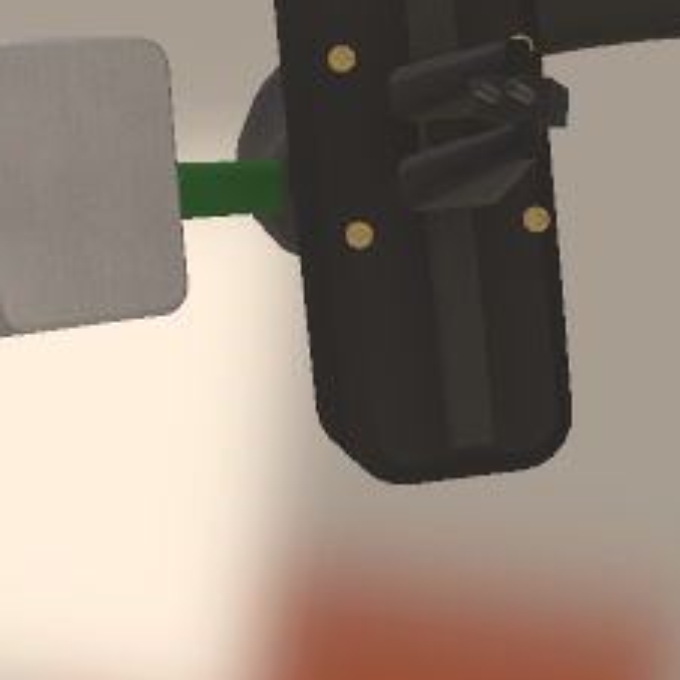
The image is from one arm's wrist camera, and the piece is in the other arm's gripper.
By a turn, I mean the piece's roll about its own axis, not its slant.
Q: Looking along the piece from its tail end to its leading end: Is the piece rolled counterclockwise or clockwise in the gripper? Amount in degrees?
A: Counterclockwise, 7°
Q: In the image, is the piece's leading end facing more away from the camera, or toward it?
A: Toward
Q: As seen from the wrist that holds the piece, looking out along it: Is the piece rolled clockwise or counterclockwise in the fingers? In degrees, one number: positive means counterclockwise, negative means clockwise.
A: +7
